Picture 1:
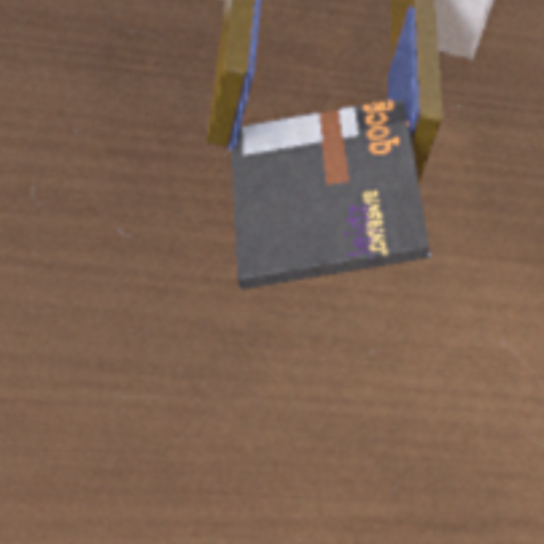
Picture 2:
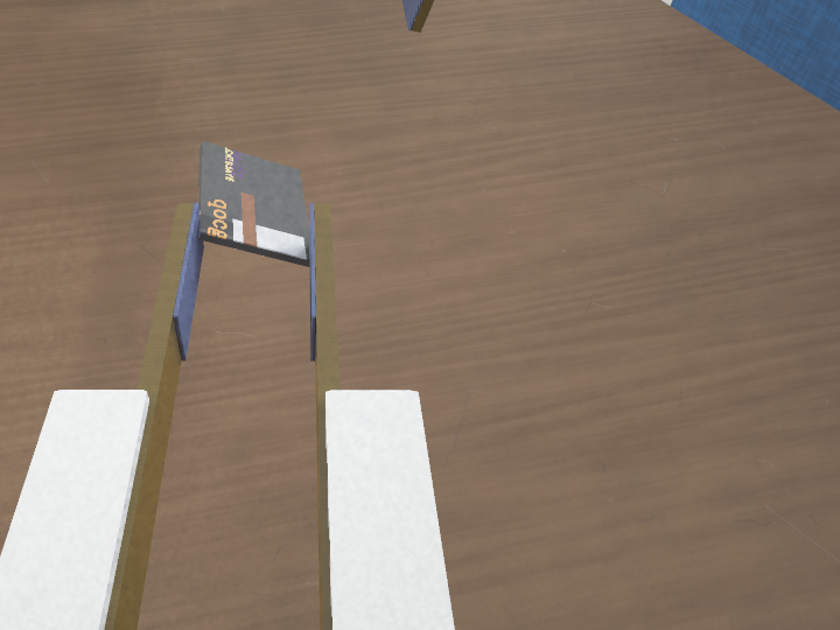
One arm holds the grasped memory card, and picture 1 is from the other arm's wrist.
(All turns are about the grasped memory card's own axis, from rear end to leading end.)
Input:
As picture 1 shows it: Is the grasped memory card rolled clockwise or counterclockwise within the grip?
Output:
counterclockwise

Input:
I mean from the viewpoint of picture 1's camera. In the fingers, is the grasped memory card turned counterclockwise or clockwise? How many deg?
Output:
counterclockwise, 23°

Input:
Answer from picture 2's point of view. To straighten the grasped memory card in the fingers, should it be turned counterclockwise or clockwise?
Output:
counterclockwise

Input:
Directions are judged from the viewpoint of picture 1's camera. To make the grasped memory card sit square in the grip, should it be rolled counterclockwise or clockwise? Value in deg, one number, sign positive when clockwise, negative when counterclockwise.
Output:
23
